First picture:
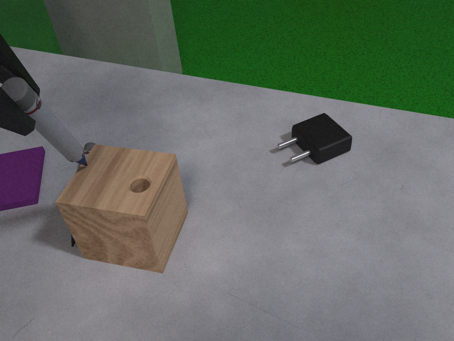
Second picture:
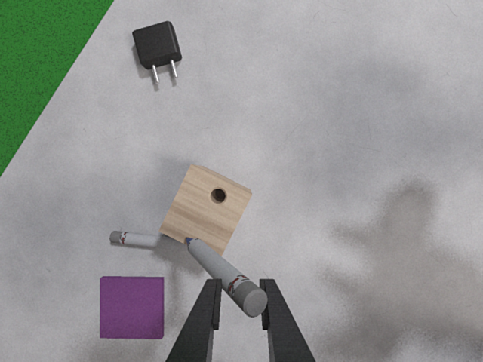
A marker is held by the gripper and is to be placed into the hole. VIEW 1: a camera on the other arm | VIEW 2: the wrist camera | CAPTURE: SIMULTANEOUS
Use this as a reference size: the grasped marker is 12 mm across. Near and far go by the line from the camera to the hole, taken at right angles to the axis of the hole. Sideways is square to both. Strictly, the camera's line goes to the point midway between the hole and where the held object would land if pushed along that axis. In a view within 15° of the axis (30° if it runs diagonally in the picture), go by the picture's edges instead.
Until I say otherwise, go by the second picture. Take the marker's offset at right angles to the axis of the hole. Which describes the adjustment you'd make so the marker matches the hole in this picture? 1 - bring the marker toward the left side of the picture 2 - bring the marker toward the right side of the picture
2
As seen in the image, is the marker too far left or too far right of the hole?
Too far left
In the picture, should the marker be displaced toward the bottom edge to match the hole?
No
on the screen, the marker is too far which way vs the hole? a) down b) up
a
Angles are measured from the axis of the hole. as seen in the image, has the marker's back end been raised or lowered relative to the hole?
it's been lowered.
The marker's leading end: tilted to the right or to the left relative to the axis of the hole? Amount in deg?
Left, 28.7 degrees
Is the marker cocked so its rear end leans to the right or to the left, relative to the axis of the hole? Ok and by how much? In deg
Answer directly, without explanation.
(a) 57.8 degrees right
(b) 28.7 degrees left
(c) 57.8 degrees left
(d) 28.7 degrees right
d
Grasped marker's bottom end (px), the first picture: (86, 165)
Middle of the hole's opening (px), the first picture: (139, 183)
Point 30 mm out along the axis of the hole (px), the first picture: (128, 148)
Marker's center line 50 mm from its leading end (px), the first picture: (59, 137)
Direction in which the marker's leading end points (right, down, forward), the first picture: [0.01, 0.30, 0.95]
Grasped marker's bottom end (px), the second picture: (186, 237)
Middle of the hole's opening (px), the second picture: (217, 196)
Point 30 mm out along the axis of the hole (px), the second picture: (212, 200)
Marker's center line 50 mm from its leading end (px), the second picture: (208, 258)
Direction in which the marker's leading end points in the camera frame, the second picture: [-0.46, -0.05, 0.88]
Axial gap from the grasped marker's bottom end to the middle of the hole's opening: 2 mm
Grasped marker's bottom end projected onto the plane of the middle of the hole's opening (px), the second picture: (186, 237)
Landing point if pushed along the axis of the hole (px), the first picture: (87, 167)
